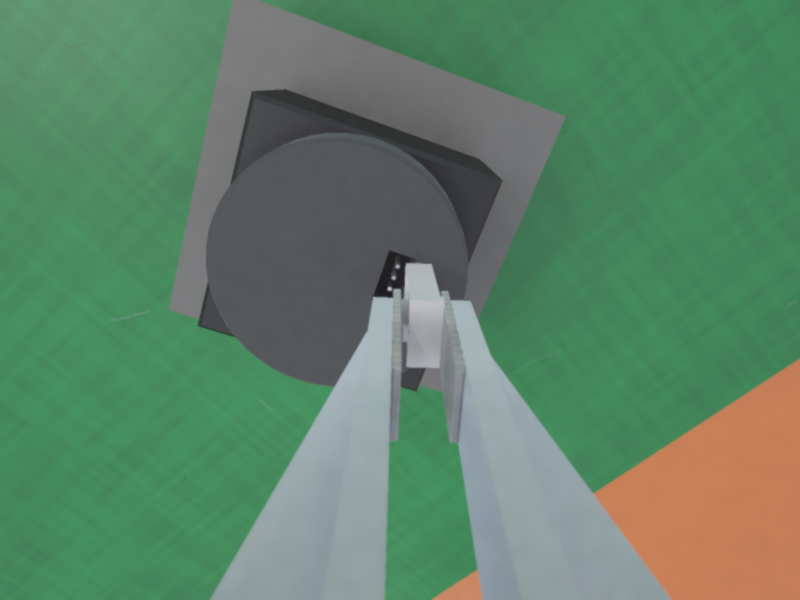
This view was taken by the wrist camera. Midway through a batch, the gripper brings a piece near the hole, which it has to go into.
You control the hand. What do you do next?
Turn the piece 16.6 deg clockwise, as seen from its tail end. Shift the piece 4.6 mm to the left and 1.8 mm nearer to the camera. Then guide it straight in.
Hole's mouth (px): (393, 280)
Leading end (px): (417, 288)
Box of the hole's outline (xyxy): [371, 250, 416, 309]
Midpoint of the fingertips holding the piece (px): (419, 319)
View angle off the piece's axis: 21.1 deg
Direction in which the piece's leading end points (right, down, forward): [-0.03, -0.37, 0.93]
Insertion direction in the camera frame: [0.00, -0.37, 0.93]

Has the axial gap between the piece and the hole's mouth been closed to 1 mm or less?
Yes
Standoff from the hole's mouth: 0.3 mm
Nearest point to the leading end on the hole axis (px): (393, 280)
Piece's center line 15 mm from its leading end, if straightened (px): (419, 318)
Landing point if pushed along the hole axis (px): (417, 287)
